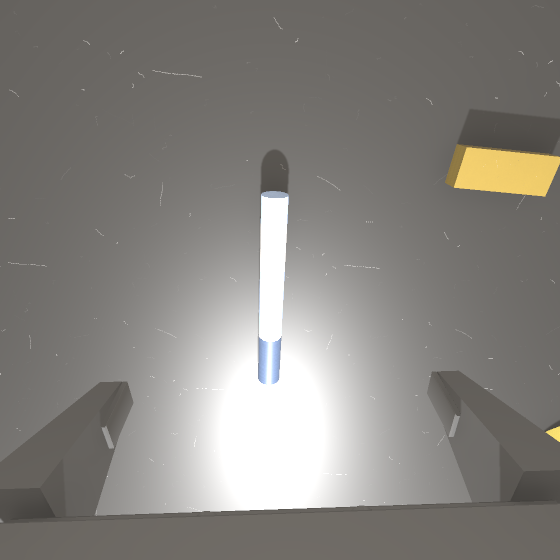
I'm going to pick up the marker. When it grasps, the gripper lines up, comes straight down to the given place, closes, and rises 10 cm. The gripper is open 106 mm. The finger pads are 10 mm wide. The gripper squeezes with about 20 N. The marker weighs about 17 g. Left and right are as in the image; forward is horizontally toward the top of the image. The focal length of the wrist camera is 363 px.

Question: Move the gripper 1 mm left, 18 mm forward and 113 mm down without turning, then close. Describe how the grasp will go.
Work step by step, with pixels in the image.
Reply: Open fingertips: (186, 231) and (361, 226)
Their height above the table: 8 mm
Way in: clear.
The fingers overlap it by 8 mm from their tips.
Width at the pads: 16 mm
Once gripped, the pads press on it about 5° from head-on.
Weight: about 17 g
Center of mass: (271, 298), 50 mm horizontally from the middle of where it's gripped
The pads can hold that.
Answer: It's held firmly, and lifts cleanly.

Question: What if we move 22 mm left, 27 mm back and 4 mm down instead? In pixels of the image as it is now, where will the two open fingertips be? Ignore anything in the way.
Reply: (92, 435) and (357, 426)

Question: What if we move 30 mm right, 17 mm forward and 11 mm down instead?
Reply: (216, 333) and (507, 324)
